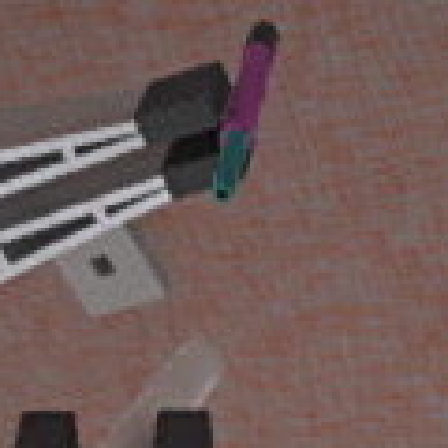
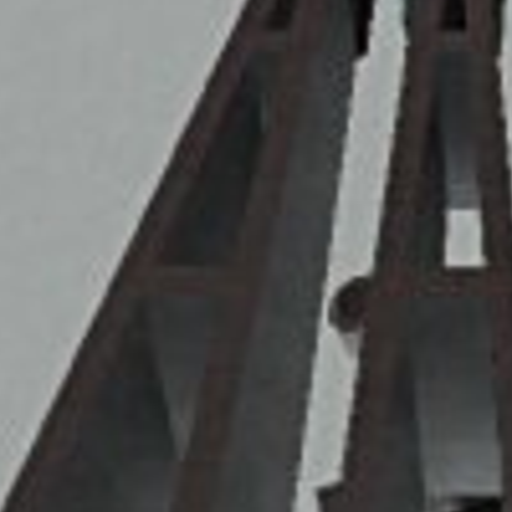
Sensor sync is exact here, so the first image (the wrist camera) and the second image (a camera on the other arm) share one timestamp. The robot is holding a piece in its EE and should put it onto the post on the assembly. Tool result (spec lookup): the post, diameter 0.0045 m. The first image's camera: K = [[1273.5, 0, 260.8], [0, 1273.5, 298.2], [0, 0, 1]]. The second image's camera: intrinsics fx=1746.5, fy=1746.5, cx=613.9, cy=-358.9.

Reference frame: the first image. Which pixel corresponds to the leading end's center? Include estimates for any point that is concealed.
(198, 362)
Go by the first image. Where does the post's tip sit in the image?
(221, 194)
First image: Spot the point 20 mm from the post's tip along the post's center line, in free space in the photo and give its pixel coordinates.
(205, 257)
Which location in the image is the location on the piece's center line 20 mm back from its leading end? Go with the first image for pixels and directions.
(159, 414)
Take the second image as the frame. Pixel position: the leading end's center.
(357, 301)
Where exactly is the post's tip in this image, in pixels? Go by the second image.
(429, 81)
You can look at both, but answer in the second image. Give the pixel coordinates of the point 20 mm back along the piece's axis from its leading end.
(418, 400)
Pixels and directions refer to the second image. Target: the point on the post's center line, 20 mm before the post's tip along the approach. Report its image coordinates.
(440, 203)
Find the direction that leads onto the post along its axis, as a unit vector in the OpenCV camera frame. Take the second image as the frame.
[0.00, -0.82, -0.57]
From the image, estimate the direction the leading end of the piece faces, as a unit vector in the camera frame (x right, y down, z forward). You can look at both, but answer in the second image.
[-0.29, -0.79, -0.54]
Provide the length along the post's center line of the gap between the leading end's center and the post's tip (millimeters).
33 mm
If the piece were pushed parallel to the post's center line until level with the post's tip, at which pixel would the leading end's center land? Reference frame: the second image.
(329, 106)
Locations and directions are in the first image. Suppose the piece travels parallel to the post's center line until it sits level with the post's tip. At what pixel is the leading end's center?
(226, 247)
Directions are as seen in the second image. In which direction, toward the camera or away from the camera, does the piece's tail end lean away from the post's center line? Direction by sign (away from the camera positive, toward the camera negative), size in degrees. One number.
-4
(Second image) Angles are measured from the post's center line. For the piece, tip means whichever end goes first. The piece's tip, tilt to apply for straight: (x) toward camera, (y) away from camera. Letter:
x
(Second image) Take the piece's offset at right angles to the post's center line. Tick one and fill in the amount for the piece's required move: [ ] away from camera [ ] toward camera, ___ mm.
Away from camera, 1 mm
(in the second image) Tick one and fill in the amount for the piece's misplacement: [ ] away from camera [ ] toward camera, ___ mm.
Toward camera, 1 mm
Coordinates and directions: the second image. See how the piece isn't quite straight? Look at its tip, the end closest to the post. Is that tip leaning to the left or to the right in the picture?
Left
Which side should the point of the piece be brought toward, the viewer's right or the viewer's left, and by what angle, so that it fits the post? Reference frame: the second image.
The viewer's right, 16°
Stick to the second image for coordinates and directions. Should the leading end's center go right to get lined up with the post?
yes
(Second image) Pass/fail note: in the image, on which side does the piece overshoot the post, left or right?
Left
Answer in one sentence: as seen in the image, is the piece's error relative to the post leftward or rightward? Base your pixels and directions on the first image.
Its error is rightward.
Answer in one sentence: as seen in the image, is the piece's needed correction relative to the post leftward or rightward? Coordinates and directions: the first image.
Its needed correction is leftward.
